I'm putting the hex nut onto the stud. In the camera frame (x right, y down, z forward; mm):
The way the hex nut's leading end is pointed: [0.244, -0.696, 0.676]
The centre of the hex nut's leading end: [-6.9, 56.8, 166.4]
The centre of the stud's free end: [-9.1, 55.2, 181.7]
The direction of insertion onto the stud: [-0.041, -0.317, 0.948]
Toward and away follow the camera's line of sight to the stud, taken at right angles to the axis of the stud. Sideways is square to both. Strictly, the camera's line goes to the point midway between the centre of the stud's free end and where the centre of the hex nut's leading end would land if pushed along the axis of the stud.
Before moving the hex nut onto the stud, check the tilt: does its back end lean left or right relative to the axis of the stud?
Left

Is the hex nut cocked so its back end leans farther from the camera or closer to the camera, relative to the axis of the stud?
Farther

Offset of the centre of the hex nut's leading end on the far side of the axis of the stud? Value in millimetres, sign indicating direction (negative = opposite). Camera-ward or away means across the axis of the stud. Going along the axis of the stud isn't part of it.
-3.3

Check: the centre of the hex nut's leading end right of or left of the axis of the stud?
Right
